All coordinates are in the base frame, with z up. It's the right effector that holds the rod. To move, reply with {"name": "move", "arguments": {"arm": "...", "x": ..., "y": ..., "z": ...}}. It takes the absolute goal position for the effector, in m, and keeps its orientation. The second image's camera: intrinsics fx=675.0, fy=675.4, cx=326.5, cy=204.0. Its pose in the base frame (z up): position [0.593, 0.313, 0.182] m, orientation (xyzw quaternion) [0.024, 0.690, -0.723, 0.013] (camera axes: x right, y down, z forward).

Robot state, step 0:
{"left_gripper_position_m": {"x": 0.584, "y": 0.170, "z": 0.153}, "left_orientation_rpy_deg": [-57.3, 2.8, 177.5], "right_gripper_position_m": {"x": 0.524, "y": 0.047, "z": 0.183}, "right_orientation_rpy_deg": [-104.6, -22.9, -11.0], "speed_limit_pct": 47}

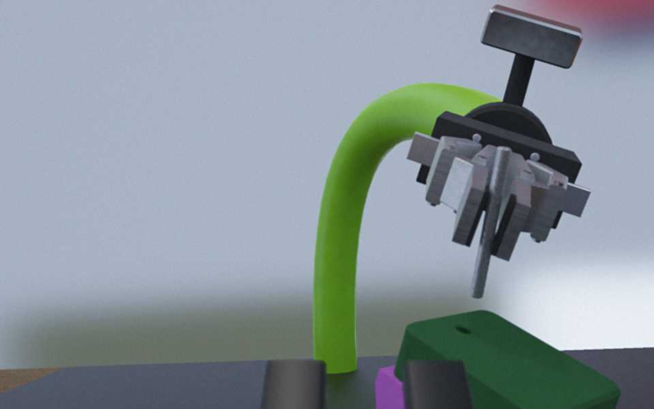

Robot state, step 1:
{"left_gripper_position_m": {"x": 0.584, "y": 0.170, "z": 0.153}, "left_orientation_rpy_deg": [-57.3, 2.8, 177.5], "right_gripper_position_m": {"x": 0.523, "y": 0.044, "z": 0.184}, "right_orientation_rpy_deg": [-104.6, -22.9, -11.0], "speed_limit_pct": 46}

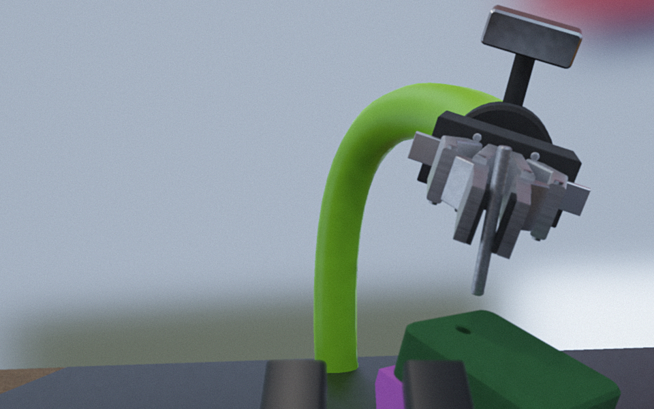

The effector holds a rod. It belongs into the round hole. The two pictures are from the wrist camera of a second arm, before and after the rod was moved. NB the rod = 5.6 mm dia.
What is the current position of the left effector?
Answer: {"x": 0.584, "y": 0.170, "z": 0.153}
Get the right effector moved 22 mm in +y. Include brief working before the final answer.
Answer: Now at {"x": 0.523, "y": 0.044, "z": 0.184}
Move by {"x": 0.000, "y": 0.022, "z": 0.000}
x: 0.523 + 0.000 = 0.523
y: 0.044 + 0.022 = 0.066
z: 0.184 + 0.000 = 0.184
Answer: {"name": "move", "arguments": {"arm": "right", "x": 0.523, "y": 0.066, "z": 0.184}}
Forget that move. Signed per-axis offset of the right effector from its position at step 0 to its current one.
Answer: {"x": -0.001, "y": -0.003, "z": 0.001}
